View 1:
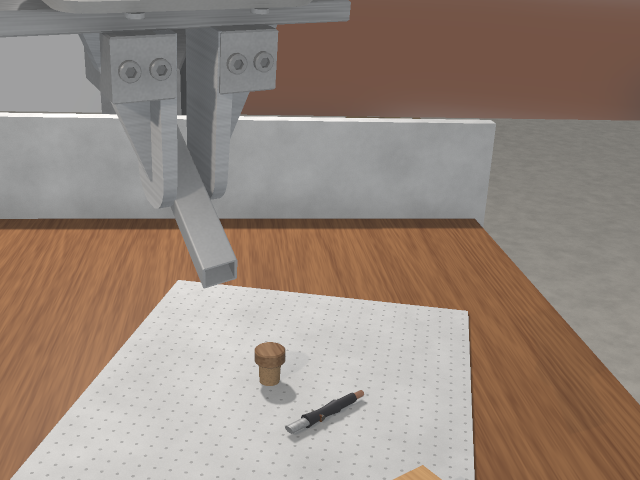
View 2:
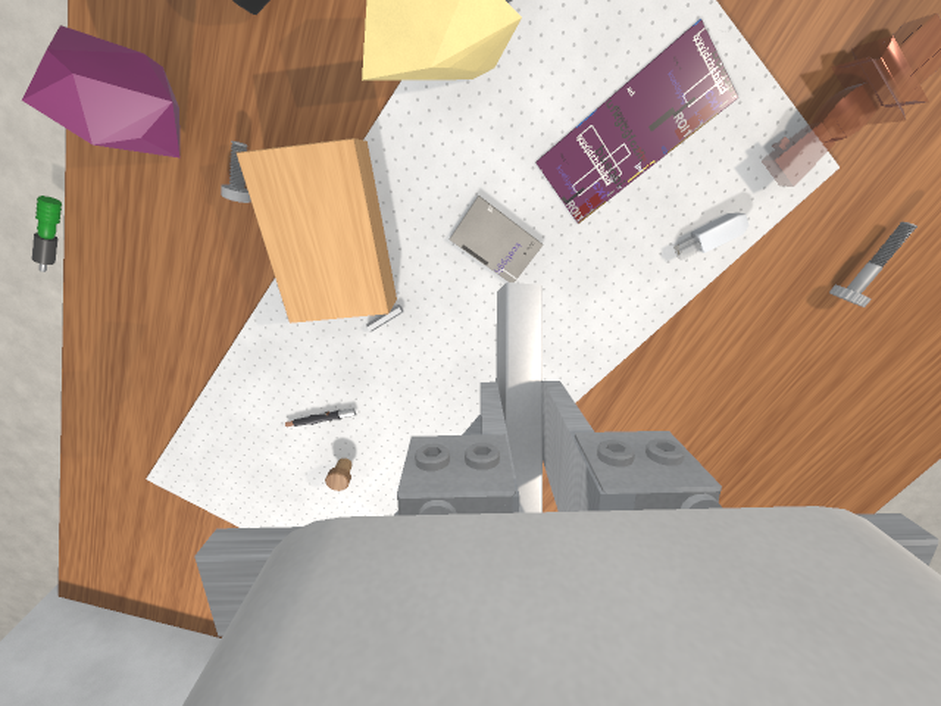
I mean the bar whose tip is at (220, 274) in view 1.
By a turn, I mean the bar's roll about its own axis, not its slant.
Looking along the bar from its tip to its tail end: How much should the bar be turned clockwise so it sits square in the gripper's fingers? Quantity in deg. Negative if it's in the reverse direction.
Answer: 12

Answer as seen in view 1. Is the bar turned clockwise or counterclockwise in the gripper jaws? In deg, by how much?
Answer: Counterclockwise, 12°
